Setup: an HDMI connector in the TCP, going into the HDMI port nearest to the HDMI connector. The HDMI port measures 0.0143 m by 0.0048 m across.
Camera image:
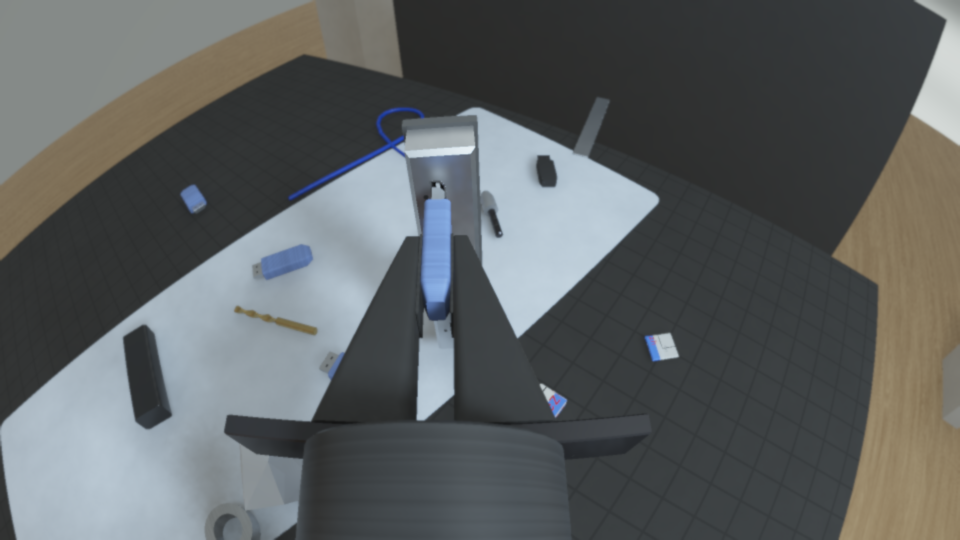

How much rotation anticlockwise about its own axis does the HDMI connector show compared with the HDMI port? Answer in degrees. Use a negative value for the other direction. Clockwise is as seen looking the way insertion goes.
-2.6
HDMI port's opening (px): (439, 195)

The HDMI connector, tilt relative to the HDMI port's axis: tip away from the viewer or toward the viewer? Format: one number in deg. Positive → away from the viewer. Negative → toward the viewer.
-4.0

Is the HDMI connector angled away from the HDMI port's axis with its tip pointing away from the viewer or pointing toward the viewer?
toward
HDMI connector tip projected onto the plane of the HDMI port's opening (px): (439, 196)
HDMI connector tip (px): (438, 200)
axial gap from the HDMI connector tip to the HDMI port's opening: 2.6 mm
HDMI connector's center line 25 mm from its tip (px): (437, 249)
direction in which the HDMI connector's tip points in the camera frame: [-0.03, -0.79, 0.61]
